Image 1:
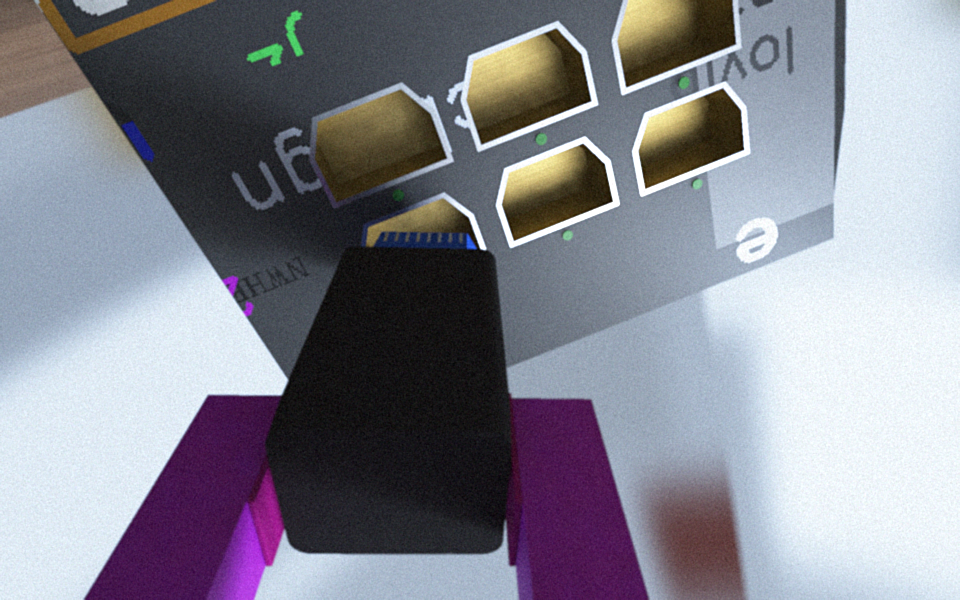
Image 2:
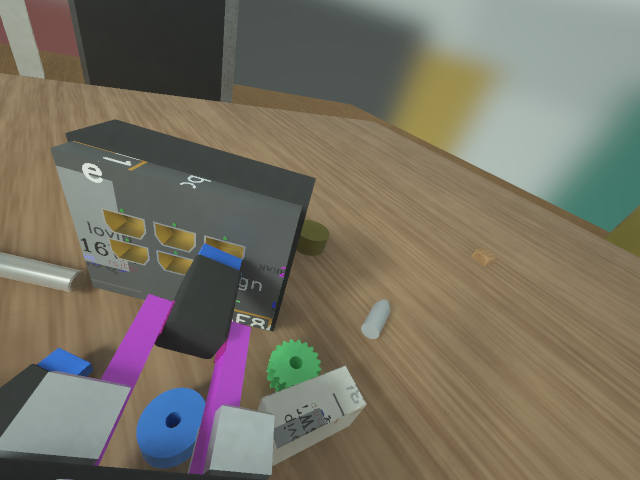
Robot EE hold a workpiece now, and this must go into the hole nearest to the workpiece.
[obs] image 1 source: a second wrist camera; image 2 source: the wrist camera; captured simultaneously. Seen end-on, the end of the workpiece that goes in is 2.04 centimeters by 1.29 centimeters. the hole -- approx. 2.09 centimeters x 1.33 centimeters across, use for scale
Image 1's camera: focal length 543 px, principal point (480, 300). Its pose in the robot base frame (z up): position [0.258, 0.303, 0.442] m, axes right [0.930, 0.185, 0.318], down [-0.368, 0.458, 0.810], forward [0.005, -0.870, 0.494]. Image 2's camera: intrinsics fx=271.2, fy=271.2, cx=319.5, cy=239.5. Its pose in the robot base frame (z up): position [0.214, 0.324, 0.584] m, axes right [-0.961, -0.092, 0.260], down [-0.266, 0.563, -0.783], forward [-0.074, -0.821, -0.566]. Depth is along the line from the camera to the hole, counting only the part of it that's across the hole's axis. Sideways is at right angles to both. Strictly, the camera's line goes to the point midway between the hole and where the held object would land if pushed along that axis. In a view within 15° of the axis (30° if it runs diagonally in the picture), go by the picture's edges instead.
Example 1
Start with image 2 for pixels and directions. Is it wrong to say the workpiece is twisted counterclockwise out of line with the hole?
Yes
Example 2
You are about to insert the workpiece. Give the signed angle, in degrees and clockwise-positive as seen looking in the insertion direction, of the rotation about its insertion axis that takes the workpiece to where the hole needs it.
-20°
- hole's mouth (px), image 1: (419, 244)
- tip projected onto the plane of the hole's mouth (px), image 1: (421, 248)
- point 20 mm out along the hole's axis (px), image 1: (431, 292)
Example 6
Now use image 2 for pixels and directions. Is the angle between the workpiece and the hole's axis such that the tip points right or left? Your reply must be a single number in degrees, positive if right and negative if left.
-9
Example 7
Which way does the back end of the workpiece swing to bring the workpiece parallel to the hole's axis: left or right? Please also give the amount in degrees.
9 deg left
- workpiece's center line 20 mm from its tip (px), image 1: (416, 330)
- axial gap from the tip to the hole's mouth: 7.9 mm
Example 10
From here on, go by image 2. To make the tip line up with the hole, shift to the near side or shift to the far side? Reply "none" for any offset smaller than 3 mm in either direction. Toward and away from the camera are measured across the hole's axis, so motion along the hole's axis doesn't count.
none
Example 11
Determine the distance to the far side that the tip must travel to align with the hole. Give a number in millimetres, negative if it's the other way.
+0.9
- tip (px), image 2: (218, 259)
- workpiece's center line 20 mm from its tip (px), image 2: (209, 286)
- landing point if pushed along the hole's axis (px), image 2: (224, 250)
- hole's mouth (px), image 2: (224, 251)
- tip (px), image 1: (425, 265)
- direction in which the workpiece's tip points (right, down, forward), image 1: [-0.02, -0.52, 0.85]
